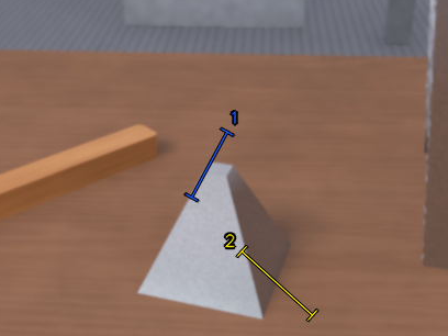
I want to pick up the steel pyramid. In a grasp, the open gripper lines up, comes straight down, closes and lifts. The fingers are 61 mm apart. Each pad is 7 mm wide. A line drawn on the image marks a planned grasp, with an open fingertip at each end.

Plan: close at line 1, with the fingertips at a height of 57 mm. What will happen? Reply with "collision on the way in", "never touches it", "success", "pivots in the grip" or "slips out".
never touches it
